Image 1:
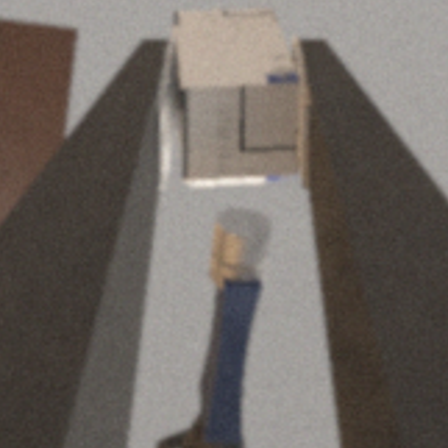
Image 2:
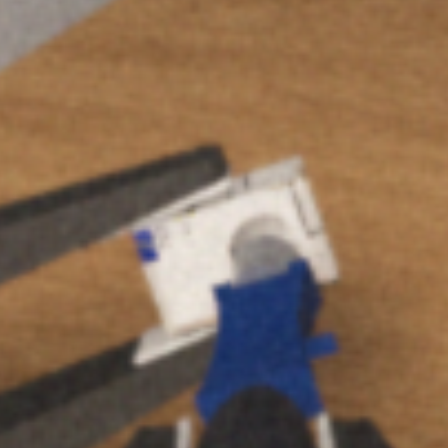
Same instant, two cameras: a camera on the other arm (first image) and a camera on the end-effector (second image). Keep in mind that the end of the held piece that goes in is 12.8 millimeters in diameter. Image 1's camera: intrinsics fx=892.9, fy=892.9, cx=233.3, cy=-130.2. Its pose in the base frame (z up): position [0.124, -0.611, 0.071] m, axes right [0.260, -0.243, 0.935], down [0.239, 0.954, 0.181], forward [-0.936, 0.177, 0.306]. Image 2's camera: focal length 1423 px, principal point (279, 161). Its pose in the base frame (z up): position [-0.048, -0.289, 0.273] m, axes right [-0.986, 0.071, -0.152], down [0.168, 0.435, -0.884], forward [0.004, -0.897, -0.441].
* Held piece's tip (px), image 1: (244, 222)
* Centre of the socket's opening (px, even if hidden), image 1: (230, 125)
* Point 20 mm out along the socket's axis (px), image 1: (230, 207)
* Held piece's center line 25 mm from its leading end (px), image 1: (230, 324)
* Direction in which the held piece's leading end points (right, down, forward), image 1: [0.12, -0.98, -0.14]
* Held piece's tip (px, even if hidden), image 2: (268, 267)
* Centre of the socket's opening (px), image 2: (265, 249)
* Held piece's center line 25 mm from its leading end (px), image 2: (264, 334)
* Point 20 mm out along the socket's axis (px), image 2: (267, 279)
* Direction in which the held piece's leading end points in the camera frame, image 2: [0.02, -0.35, 0.94]
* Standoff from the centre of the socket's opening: 24.7 mm
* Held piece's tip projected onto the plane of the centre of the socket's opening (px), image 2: (265, 231)
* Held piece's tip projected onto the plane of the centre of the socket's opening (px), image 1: (245, 122)
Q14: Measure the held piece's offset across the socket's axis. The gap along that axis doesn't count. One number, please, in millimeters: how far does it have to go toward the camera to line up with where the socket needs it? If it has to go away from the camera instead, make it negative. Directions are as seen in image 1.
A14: +1.4 mm
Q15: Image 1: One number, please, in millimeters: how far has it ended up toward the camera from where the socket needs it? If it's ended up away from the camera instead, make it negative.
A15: -1.4 mm
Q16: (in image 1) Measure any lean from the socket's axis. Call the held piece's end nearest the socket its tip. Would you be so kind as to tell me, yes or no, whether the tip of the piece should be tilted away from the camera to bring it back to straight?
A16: No
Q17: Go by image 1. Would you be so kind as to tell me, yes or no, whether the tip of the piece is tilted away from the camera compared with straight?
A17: Yes
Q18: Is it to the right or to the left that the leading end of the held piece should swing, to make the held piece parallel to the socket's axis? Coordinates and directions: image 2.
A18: Left
